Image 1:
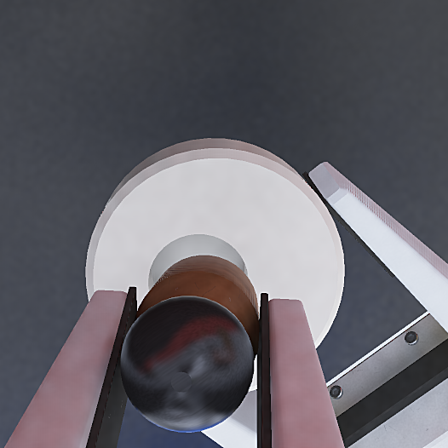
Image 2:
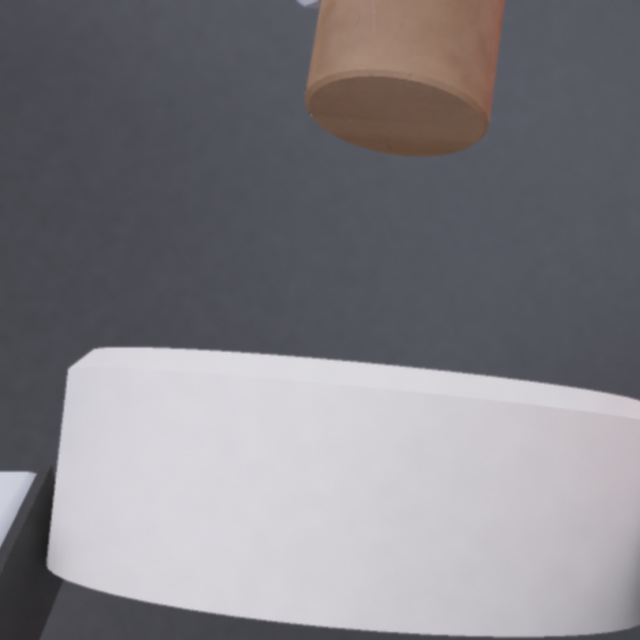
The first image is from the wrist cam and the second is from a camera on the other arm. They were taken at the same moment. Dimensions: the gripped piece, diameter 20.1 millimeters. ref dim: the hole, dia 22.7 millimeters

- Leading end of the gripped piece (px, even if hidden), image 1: (204, 308)
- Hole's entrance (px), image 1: (198, 282)
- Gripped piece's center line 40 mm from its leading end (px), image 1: (186, 365)
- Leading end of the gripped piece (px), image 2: (396, 119)
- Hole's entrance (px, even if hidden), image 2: (337, 379)
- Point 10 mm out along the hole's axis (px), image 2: (346, 284)
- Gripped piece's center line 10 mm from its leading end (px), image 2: (408, 36)
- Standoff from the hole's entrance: 28.8 mm
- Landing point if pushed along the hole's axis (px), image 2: (370, 383)
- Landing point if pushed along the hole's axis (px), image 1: (201, 264)
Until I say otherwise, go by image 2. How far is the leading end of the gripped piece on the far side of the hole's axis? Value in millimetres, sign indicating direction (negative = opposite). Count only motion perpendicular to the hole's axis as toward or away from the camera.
2.7
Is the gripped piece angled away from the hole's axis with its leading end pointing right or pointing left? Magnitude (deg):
Left, 2.8°
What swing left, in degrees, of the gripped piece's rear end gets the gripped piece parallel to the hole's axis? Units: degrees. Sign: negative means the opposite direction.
2.8
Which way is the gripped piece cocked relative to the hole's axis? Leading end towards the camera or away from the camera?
Towards
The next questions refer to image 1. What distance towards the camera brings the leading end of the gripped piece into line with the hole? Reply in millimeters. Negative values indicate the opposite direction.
-4.3
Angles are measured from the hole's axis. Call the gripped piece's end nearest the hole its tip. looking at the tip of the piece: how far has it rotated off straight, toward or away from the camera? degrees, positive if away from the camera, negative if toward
+9.2°
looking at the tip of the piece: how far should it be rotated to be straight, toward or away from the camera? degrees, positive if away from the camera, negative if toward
-9.2°
